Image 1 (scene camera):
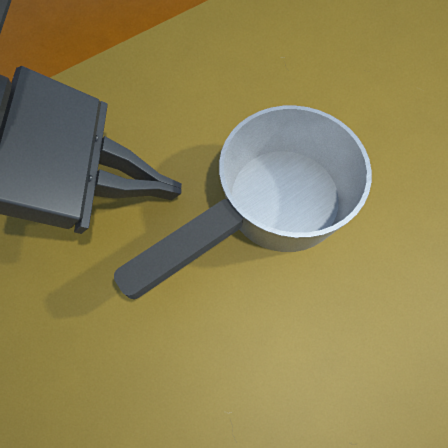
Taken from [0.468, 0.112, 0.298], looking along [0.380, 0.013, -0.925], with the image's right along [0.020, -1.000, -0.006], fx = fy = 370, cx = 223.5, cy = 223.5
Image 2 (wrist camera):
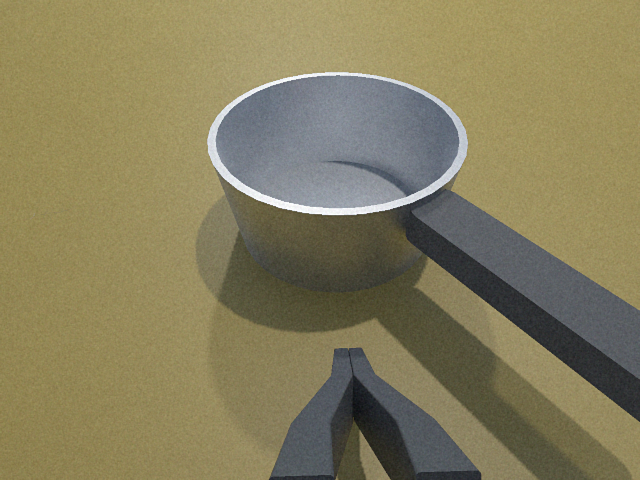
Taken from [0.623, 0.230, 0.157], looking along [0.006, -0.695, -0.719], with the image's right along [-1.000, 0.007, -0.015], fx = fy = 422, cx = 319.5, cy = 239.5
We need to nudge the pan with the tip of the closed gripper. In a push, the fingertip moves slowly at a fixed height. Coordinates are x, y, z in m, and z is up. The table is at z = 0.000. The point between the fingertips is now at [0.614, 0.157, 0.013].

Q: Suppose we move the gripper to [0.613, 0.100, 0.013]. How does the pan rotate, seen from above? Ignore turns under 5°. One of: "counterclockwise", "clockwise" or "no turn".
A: no turn
